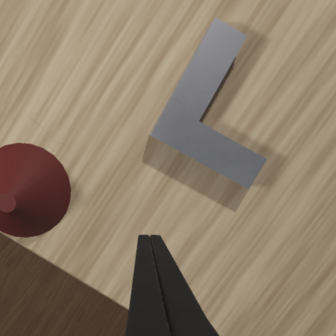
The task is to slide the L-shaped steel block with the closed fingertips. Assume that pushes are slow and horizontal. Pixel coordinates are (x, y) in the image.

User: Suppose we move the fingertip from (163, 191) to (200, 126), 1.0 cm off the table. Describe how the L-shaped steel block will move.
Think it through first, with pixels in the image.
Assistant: In the image, it goes mostly up.
The center of mass is at (205, 113).
The push's line passes through the center of mass.
Pushing up, through the center of mass, slides it with almost no turn.
Answer: It slides along with almost no turn.
